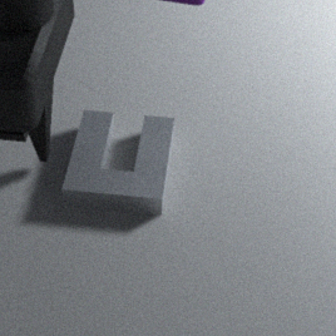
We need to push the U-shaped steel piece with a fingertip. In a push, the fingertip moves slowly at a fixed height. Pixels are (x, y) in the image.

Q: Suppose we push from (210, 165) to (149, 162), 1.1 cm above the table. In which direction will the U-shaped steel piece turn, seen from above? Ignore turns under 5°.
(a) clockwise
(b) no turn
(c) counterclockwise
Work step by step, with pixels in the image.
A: In the image, it goes mostly left.
The center of mass is at (120, 163).
The push's line passes through the center of mass.
Pushing left, through the center of mass, slides it with almost no turn.
Answer: b
